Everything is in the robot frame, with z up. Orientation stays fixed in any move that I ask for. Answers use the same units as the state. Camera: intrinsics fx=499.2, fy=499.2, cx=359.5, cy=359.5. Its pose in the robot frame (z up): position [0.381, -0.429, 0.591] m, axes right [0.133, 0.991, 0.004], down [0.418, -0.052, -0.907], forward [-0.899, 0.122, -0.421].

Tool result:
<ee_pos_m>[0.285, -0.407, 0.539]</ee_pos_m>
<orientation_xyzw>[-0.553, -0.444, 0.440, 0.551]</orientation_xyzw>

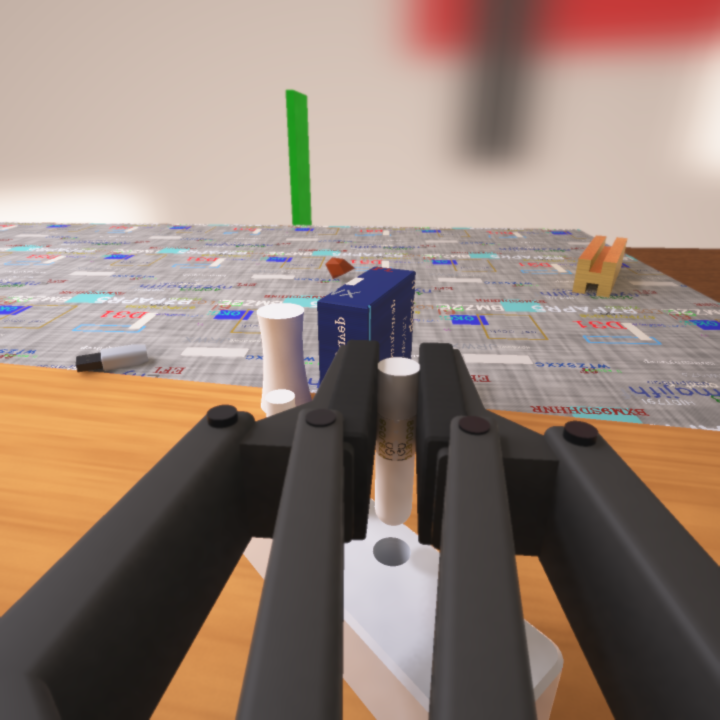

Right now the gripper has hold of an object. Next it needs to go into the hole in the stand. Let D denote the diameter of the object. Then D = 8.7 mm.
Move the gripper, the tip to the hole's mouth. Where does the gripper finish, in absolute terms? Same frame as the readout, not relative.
[0.285, -0.407, 0.529]

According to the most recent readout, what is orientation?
[-0.553, -0.444, 0.440, 0.551]
